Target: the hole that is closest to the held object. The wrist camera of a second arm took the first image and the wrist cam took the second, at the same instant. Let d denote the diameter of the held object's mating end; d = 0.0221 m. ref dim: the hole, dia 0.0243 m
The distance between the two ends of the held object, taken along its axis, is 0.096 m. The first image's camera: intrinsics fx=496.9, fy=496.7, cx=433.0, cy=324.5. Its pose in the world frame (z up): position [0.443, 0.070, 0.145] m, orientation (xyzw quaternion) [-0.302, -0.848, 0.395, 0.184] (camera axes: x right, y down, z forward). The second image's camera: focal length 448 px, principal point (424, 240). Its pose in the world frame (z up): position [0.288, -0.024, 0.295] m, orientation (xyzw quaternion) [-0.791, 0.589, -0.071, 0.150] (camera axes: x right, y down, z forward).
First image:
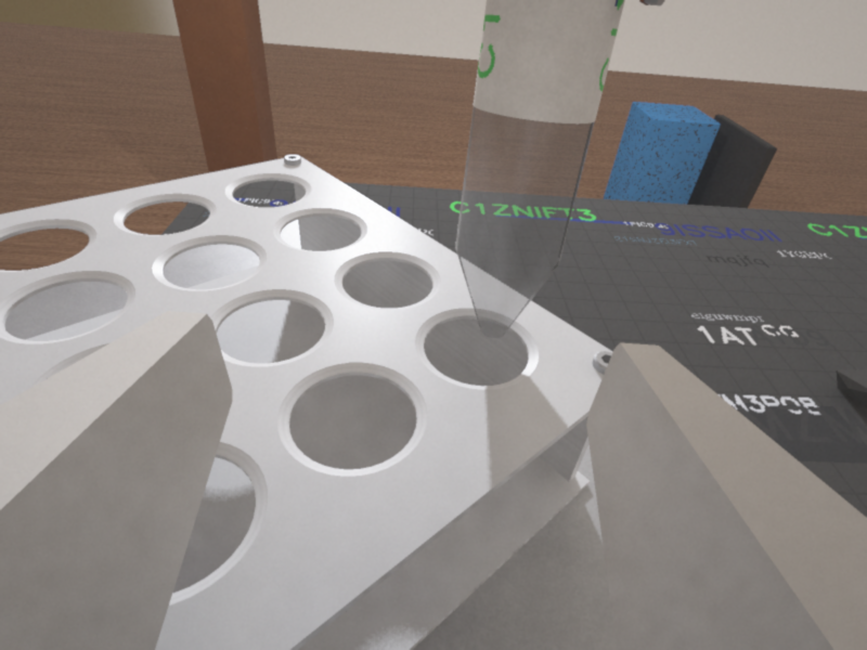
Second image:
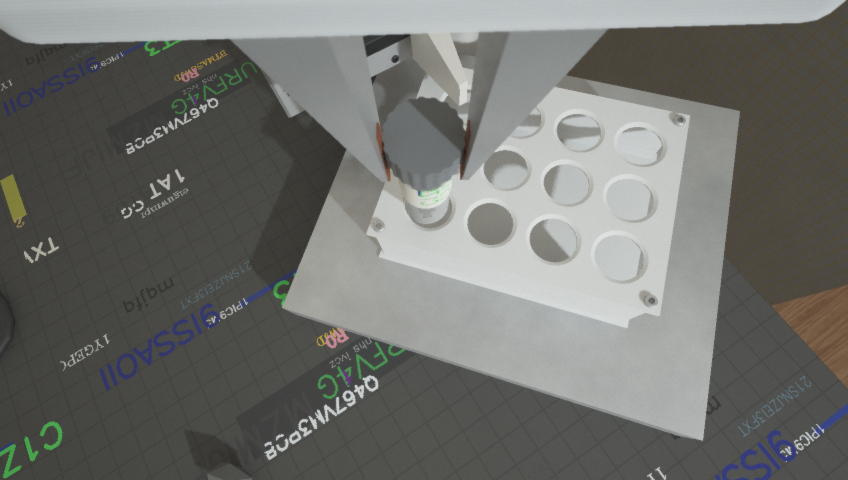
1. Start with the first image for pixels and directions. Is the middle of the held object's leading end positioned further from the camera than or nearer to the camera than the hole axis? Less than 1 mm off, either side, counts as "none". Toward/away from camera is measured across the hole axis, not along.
further
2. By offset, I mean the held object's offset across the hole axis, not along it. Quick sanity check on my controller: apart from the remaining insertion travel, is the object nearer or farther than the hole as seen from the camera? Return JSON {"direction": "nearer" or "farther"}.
{"direction": "farther"}
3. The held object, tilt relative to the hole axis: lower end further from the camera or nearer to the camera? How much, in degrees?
8 degrees nearer
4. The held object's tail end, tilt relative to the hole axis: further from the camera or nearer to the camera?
further
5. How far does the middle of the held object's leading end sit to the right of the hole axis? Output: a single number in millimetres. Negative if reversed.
3
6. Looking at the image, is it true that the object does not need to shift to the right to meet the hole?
Yes
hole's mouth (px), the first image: (476, 344)
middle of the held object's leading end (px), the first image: (492, 331)
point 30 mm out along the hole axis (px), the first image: (496, 226)
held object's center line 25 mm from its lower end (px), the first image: (511, 228)
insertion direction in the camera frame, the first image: [-0.07, 0.78, 0.62]
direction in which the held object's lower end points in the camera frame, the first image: [-0.10, 0.85, 0.51]
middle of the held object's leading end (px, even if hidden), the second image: (426, 212)
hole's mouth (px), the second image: (429, 206)
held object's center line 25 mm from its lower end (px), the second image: (426, 199)
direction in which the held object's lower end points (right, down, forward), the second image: [0.02, 0.20, 0.98]
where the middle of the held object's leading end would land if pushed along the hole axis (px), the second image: (426, 214)
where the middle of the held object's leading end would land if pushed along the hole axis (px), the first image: (491, 337)
